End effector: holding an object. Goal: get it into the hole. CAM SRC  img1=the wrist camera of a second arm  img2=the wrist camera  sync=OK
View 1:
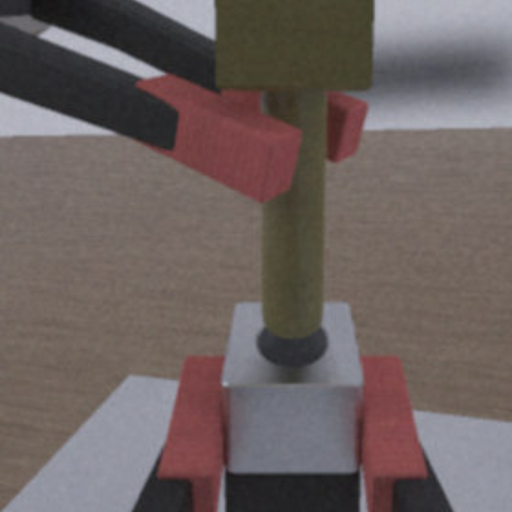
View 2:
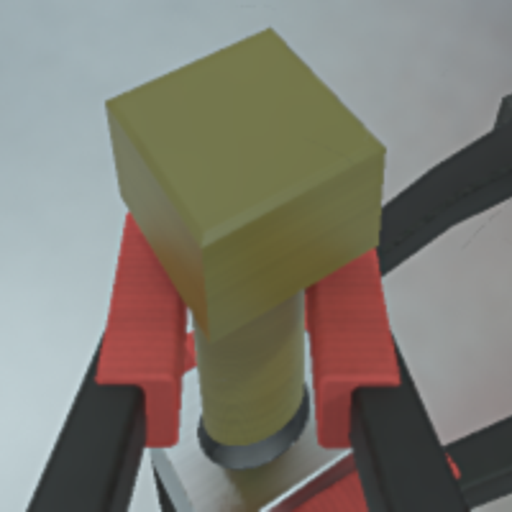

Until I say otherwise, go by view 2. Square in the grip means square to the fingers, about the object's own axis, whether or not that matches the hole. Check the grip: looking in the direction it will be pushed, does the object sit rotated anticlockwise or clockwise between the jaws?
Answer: It sits rotated anticlockwise between the jaws.
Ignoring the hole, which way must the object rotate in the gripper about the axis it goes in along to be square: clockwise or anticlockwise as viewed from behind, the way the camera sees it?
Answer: clockwise
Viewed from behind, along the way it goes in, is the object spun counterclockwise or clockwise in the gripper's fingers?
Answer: counterclockwise
